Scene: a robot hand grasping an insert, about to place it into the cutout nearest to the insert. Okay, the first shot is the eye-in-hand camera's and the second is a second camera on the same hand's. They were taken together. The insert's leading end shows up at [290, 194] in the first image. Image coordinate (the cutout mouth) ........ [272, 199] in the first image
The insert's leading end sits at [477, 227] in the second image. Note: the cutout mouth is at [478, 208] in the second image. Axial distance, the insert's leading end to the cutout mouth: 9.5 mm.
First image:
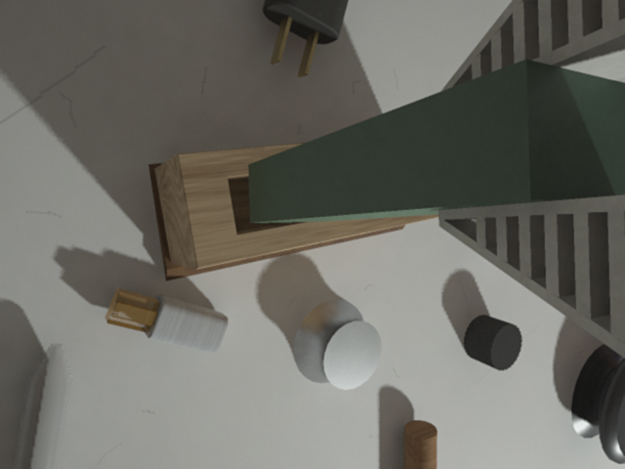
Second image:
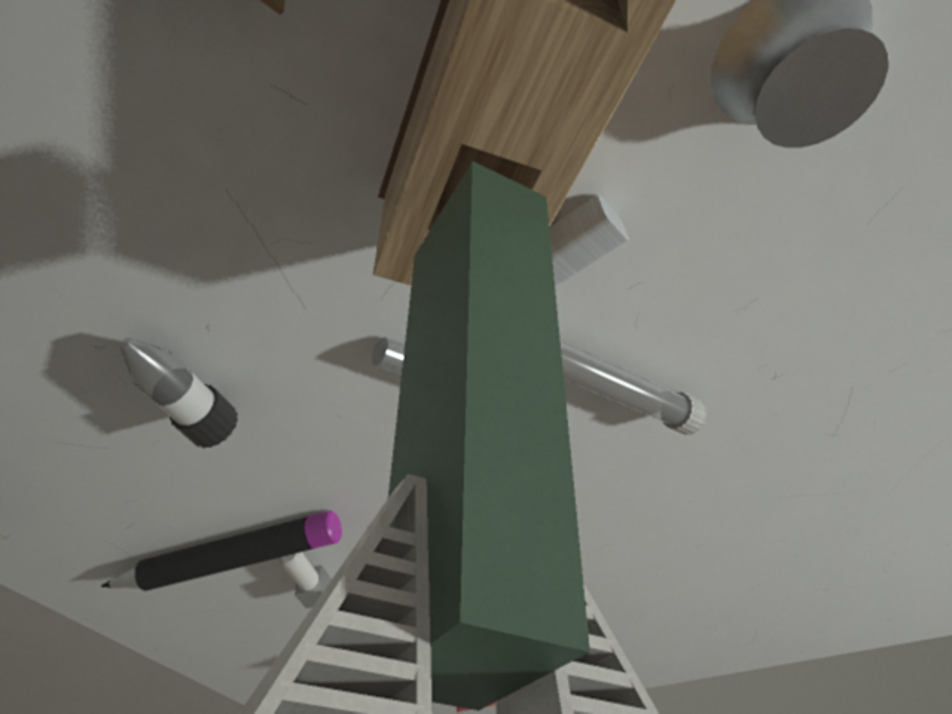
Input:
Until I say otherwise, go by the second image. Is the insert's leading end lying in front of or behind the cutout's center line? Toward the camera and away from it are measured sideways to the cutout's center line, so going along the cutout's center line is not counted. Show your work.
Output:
The second image: tip at [477, 227], cutout at [478, 208]
The first image: tip at [290, 194], cutout at [272, 199]
Let g be the gap along the axis, d the offset away from the second image's camera, and s the offset to the right in the second image
s ≈ -0.2 mm
In the second image it looks 4.0 mm out along the axis: 0.59 g + 0.81 d = 4.0
In the first image it looks 5.7 mm out along the axis: 0.42 g - 0.86 d + 0.3 s = 5.7
Solving: g = 9.6 mm, d = -2.0 mm
Answer: In front
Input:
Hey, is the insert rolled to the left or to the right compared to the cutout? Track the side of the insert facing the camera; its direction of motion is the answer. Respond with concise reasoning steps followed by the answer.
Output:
Across its tip, its midline runs from [441, 211] to [512, 242]
Matched to the cutout, that would run from [439, 215] to [515, 238]
So it's rolled about 8° to the right
Answer: Right
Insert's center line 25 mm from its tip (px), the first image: [331, 186]
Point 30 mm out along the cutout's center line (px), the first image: [317, 192]
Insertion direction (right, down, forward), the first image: [-0.48, 0.01, 0.88]
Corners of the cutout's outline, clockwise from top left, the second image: [461, 143], [542, 170], [493, 264], [421, 243]
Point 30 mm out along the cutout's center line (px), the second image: [477, 297]
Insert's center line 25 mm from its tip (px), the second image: [476, 305]
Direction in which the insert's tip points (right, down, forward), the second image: [0.02, -0.74, 0.68]
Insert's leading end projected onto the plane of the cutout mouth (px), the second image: [478, 201]
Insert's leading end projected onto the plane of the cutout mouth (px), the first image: [277, 196]
